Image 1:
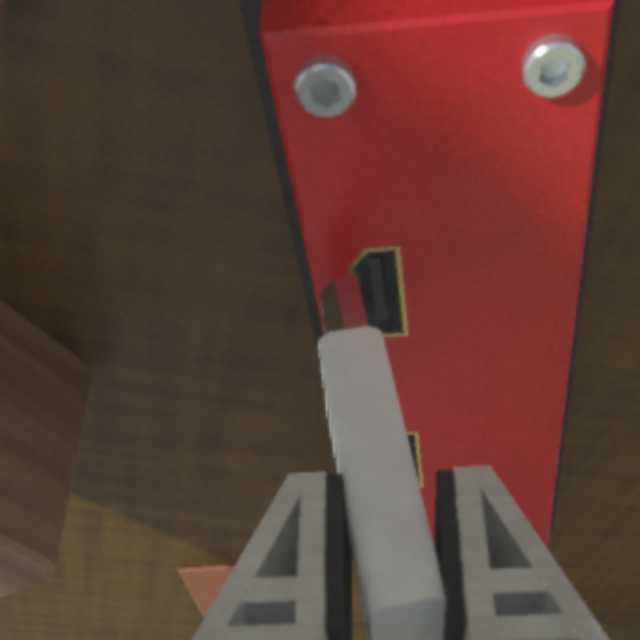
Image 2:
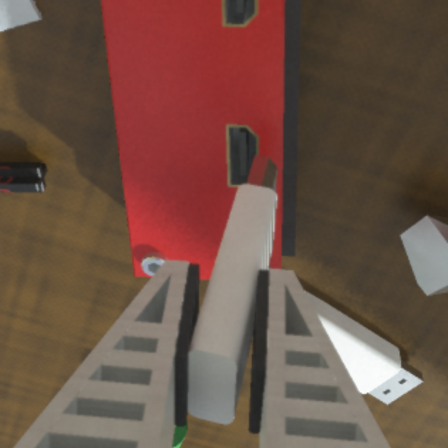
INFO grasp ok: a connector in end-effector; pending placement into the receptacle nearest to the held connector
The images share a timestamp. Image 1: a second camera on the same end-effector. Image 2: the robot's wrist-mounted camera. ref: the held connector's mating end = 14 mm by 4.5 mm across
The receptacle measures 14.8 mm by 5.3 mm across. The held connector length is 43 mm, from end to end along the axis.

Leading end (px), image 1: (341, 318)
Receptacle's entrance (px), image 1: (378, 295)
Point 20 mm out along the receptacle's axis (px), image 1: (383, 422)
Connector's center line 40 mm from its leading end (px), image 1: (403, 612)
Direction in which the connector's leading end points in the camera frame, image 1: [-0.19, -0.80, 0.57]
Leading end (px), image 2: (264, 183)
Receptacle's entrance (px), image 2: (243, 156)
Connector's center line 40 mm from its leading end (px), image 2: (215, 369)
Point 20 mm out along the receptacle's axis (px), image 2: (236, 231)
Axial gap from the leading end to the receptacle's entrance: 5.3 mm
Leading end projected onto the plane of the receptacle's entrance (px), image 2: (265, 165)
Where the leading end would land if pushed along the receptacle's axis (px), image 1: (340, 286)
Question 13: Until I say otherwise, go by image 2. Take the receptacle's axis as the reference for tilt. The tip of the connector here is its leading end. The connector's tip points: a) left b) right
b
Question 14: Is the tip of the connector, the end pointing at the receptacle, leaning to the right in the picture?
Yes
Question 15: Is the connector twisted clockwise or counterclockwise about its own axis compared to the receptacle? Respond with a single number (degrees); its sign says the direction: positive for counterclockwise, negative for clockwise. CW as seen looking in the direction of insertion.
-4
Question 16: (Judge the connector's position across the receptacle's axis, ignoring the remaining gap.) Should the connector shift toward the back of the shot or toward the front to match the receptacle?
Toward the front
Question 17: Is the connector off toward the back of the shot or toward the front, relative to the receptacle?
Toward the back
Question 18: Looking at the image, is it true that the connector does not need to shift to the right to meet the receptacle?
Yes
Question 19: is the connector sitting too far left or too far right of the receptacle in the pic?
too far right
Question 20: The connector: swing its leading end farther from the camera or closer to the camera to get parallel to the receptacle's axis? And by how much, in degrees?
Farther, 1°
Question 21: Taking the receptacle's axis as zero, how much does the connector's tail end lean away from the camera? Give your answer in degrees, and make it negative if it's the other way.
1
